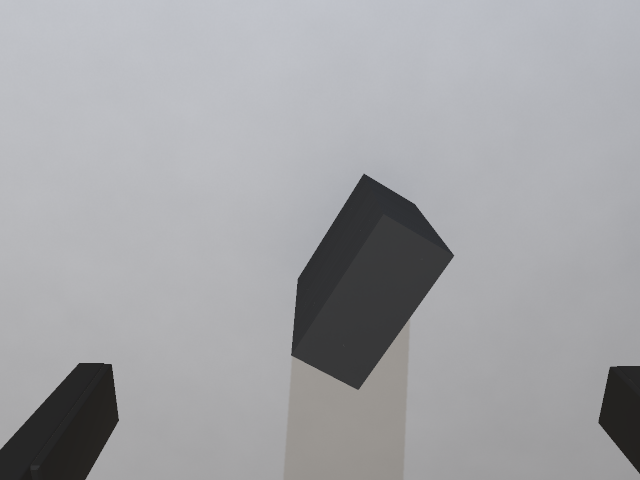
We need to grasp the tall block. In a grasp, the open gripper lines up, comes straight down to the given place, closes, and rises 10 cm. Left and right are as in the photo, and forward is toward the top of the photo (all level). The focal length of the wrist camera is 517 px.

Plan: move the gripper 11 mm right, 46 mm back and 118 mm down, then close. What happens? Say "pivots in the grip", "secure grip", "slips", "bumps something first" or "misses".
slips

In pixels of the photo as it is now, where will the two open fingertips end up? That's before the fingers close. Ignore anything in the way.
[249, 326] and [473, 327]

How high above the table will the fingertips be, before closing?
33 mm

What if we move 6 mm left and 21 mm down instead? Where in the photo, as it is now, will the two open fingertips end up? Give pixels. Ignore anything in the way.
[123, 341] and [532, 343]

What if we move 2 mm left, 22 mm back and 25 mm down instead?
[151, 406] and [530, 408]

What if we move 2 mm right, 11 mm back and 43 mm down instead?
[182, 338] and [525, 340]
